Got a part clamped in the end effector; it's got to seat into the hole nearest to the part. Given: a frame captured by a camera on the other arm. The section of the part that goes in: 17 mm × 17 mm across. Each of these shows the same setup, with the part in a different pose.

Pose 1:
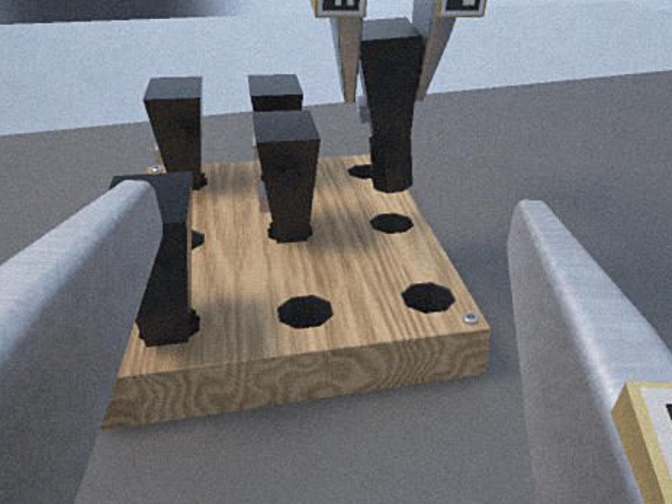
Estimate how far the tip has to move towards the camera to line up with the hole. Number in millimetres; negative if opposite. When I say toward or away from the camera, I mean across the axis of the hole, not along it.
0.1

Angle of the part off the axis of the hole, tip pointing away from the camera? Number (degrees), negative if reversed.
1.2

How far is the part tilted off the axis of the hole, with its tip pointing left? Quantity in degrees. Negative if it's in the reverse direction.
-4.8
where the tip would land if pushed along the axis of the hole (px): (391,222)
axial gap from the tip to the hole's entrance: 18.9 mm

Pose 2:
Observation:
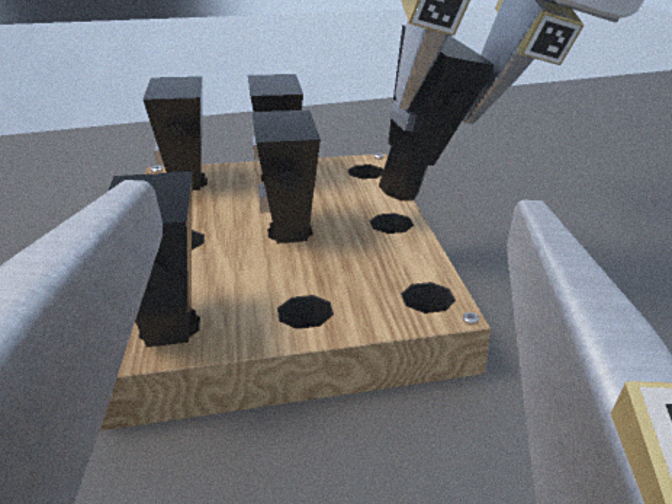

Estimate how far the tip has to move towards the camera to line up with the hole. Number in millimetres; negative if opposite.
1.2

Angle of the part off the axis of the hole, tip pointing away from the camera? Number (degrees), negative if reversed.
0.2

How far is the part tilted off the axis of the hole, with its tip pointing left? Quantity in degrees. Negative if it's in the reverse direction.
15.3
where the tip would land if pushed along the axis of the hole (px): (396,222)
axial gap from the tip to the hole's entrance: 15.3 mm

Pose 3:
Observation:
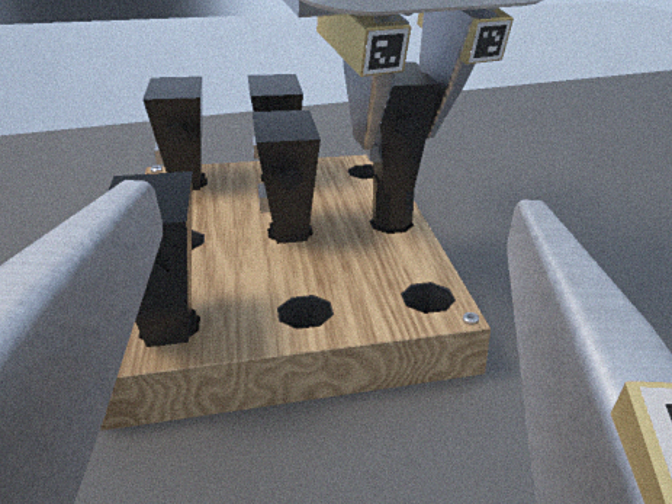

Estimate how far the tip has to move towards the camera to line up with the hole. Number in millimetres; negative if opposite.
0.2

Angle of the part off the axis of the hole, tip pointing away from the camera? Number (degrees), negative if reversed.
0.0

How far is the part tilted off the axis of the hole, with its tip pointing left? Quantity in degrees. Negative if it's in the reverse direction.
0.0
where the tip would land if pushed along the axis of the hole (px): (392,222)
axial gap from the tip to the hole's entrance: 1.3 mm

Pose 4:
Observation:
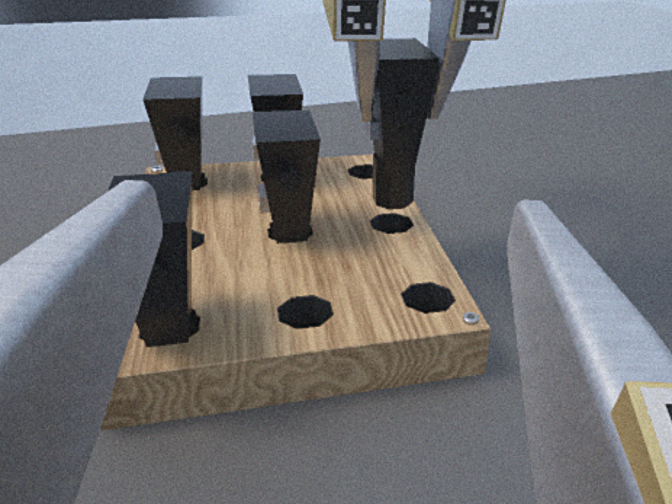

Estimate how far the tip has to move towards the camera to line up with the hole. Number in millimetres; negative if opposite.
0.0

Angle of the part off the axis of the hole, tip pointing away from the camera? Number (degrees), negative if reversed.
0.0

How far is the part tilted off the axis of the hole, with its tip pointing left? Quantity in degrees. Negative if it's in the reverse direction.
0.0
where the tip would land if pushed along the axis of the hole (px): (391,223)
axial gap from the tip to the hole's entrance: 11.1 mm

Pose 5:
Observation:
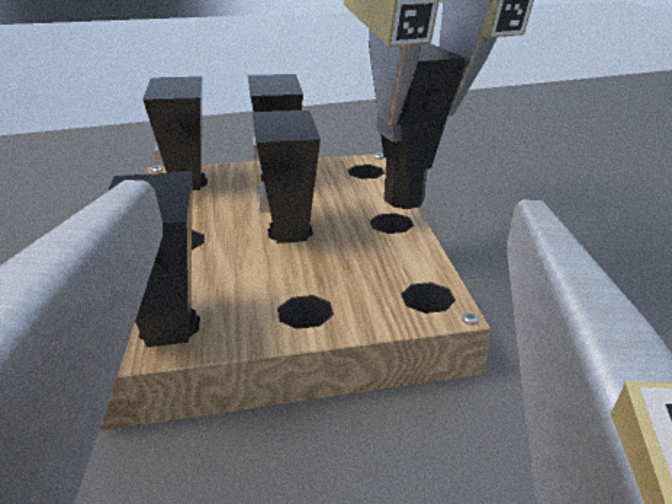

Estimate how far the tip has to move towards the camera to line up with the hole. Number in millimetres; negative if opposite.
1.9

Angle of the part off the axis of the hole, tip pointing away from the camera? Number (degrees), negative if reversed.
-0.3

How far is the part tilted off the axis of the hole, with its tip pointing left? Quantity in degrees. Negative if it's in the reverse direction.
1.5
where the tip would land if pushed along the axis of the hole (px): (403,221)
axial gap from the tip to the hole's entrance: 10.5 mm

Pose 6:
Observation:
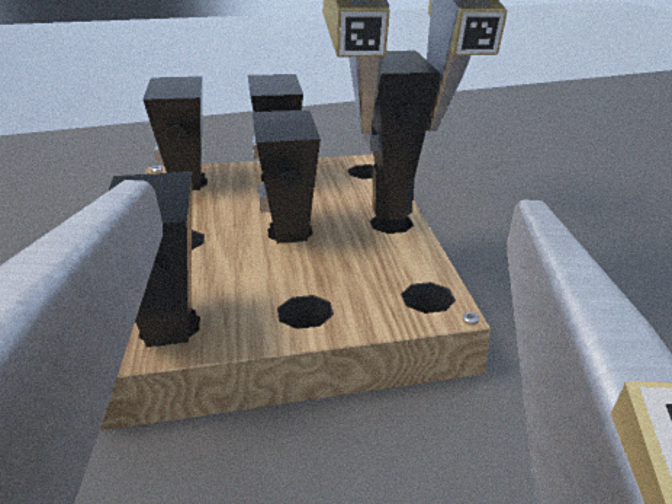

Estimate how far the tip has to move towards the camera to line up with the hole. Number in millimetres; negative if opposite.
0.3

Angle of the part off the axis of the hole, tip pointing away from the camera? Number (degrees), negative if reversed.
0.2

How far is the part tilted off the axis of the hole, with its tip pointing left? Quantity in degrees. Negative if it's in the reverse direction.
0.3
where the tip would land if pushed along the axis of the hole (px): (391,222)
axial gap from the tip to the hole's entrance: 6.0 mm

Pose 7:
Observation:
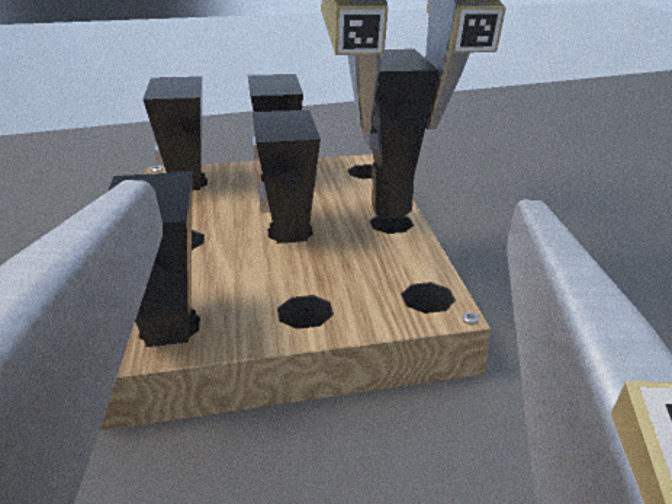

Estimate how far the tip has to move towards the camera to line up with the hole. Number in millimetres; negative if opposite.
0.4

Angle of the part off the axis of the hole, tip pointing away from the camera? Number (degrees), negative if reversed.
-0.1

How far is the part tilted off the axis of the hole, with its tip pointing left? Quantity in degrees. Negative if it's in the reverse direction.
0.1
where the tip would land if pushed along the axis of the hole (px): (391,222)
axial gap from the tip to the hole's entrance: 6.5 mm

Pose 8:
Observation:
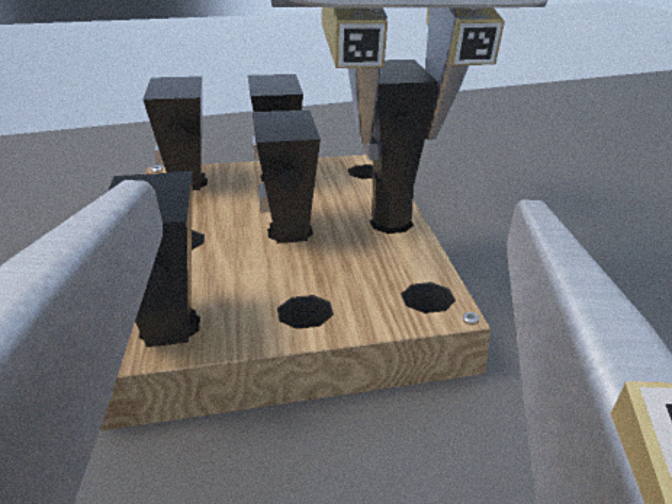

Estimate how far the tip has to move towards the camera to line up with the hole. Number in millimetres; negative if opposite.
0.0

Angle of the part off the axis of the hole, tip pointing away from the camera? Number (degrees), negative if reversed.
0.0

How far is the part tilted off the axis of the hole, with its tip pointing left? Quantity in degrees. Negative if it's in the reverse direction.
0.0
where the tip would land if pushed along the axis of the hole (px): (391,223)
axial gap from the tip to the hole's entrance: 2.2 mm
